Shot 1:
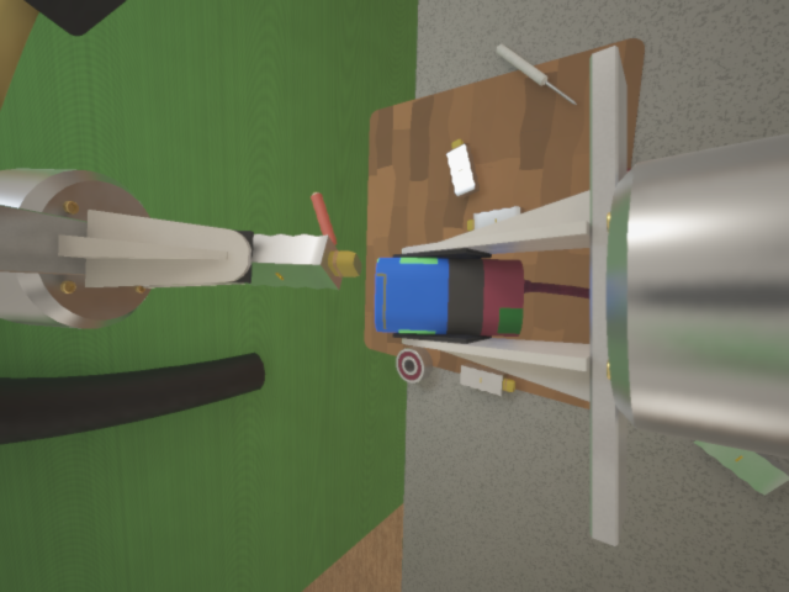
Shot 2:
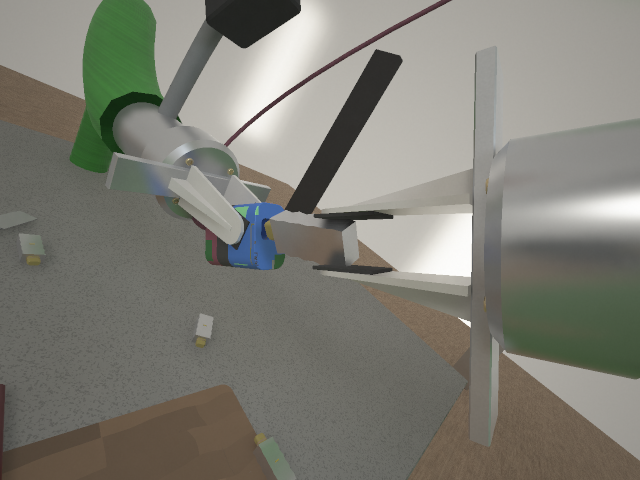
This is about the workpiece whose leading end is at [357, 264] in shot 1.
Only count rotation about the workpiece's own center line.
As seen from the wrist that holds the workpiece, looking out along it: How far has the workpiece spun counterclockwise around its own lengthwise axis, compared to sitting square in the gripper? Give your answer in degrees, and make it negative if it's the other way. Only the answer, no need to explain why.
26
